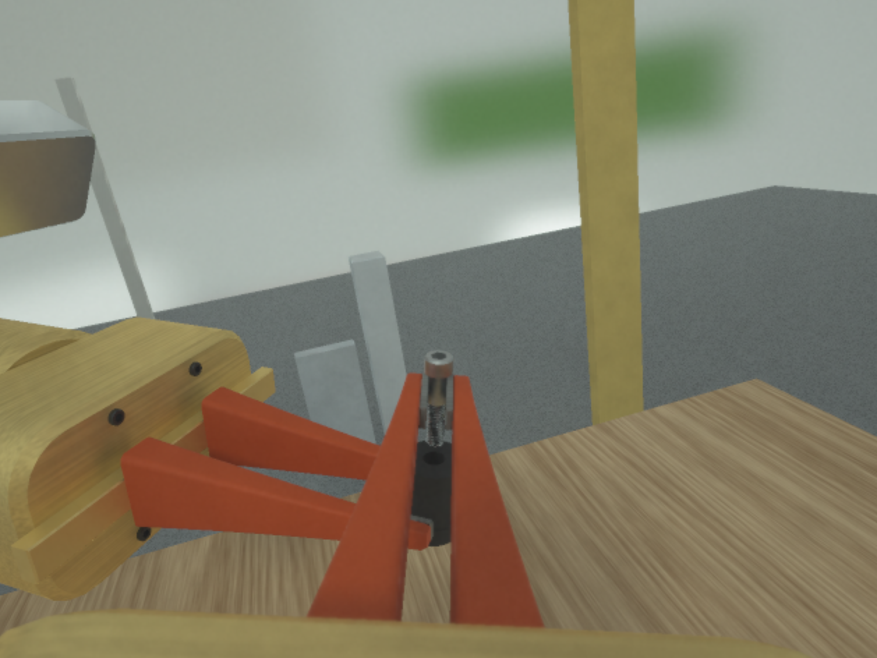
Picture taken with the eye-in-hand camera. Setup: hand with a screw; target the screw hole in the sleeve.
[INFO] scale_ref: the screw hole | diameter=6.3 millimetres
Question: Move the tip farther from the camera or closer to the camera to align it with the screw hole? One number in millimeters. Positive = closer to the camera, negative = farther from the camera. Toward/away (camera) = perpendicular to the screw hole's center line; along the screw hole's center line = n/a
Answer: 4.3

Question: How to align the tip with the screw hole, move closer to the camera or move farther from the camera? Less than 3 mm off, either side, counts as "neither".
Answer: closer

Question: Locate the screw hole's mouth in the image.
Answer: [434, 458]

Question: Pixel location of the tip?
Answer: [434, 442]

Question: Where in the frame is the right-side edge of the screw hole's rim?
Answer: [445, 458]

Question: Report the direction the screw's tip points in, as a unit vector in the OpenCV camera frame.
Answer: [-0.05, 0.90, 0.43]

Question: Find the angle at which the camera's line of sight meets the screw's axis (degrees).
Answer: 54°

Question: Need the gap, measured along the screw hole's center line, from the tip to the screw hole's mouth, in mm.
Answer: 2.4 mm

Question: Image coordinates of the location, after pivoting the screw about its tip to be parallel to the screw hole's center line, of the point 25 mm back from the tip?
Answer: [438, 362]

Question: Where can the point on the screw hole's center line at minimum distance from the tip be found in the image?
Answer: [434, 451]

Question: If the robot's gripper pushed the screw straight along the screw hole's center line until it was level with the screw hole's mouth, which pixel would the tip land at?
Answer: [434, 449]

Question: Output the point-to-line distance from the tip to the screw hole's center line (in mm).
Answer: 4.3 mm
